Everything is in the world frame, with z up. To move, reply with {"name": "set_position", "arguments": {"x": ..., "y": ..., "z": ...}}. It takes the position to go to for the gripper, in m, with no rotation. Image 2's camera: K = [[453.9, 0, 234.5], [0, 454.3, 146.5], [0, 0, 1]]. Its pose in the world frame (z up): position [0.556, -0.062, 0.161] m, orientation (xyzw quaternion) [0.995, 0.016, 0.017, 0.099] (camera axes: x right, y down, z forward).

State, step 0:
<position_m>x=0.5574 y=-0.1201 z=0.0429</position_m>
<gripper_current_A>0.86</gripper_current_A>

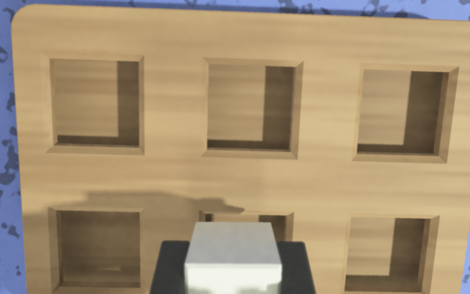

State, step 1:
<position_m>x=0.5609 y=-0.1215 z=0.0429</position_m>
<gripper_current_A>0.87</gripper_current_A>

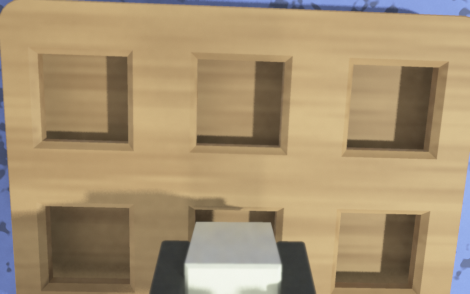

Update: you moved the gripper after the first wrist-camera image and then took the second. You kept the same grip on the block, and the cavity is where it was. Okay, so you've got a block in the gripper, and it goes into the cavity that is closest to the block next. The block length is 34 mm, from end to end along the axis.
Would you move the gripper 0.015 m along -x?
{"name": "set_position", "arguments": {"x": 0.5459, "y": -0.1215, "z": 0.0429}}
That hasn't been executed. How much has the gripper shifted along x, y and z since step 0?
x=0.0035 y=-0.0014 z=0.0000
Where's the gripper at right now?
x=0.5609 y=-0.1215 z=0.0429
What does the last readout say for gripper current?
0.87 A
